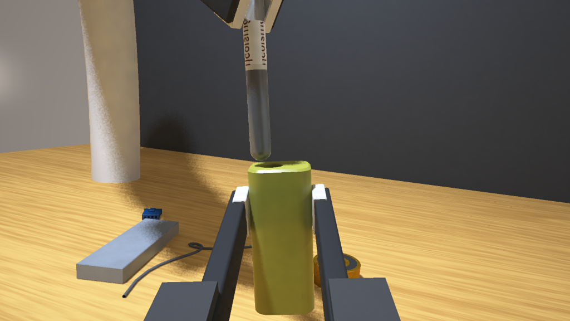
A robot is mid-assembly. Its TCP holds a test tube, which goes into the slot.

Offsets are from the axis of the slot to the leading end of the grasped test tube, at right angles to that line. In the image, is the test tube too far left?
Yes
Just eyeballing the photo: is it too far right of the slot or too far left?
It's too far left.
